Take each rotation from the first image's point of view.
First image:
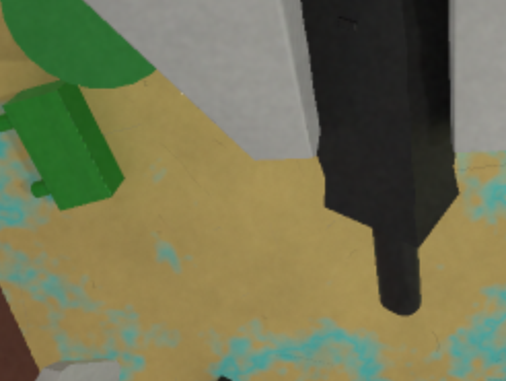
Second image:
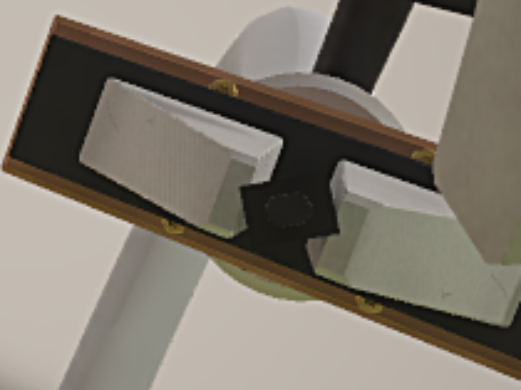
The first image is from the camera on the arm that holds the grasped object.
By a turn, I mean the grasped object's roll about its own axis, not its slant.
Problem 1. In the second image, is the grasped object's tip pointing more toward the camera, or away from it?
toward
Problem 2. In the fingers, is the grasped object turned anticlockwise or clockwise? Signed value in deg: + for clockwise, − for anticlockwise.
31
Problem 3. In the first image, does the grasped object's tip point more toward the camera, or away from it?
away
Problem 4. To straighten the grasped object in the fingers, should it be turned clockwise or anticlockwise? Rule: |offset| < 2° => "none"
anticlockwise
